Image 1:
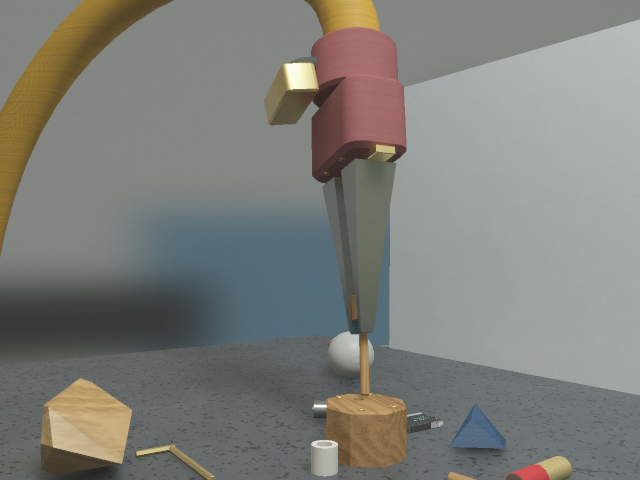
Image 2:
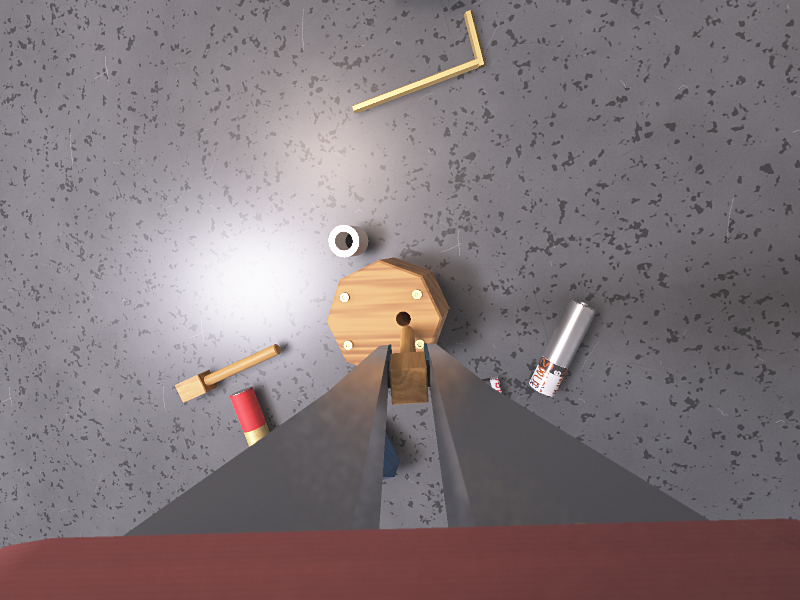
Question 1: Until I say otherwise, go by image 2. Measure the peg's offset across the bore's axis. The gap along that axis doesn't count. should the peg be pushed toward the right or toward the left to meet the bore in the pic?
toward the left
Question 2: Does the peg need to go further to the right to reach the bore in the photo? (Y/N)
N
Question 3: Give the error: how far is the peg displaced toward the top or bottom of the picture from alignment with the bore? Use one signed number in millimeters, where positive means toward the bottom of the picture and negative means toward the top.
+6.0 mm
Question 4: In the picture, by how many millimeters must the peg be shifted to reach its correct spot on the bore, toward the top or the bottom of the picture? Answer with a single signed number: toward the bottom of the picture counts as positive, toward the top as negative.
-6.0 mm
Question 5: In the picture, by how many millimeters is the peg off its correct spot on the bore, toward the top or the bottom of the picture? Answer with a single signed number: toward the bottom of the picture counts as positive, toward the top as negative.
+6.0 mm
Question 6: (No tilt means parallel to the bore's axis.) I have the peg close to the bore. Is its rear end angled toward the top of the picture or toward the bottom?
Bottom
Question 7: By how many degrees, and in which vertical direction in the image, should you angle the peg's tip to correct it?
2° down
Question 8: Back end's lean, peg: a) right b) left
a
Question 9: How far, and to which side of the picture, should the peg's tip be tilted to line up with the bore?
12° to the right
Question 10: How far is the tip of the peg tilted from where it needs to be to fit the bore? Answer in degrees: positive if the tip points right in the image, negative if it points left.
-12°
